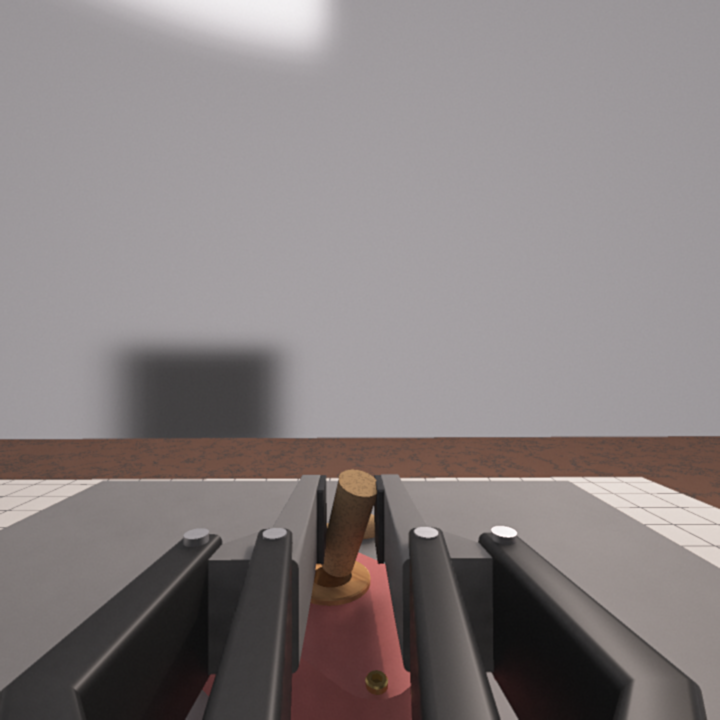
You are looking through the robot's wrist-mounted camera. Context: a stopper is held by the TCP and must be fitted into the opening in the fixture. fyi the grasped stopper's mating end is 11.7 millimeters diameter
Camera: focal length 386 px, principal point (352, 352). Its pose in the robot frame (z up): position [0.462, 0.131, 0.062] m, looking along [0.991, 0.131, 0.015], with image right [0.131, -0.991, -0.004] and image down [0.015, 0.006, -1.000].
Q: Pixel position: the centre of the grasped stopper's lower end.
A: (337, 562)
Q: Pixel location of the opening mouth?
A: (331, 575)
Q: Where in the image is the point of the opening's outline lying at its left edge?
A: (311, 576)
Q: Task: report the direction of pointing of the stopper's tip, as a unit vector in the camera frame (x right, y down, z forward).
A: [-0.23, 0.93, 0.28]
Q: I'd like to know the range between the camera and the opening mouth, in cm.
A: 13.9 cm
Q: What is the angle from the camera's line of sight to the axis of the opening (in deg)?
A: 60.9°
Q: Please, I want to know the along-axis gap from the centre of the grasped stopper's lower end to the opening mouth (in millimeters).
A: 3 mm
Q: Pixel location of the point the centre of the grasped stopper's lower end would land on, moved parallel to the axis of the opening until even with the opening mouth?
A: (337, 572)
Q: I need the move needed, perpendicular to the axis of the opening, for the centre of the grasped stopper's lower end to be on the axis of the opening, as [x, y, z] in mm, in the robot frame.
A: [-2.1, 1.3, 0.0]
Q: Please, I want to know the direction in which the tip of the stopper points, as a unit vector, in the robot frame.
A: [0.26, 0.27, -0.93]
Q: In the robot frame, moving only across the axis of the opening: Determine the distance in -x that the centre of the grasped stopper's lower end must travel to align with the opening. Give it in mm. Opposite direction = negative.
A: 2
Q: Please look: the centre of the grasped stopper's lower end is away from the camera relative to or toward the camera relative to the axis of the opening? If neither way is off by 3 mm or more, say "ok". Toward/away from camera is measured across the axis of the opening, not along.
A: ok
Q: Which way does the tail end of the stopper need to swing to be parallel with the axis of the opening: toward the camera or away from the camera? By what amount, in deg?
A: Away, 18.2°
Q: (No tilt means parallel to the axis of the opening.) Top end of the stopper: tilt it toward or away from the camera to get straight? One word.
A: away
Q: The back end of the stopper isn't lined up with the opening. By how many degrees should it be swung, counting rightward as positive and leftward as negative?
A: -12.5°
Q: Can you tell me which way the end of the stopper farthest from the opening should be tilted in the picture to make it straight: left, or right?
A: Left
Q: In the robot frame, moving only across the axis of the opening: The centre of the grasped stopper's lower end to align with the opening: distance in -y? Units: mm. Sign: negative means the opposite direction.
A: -1
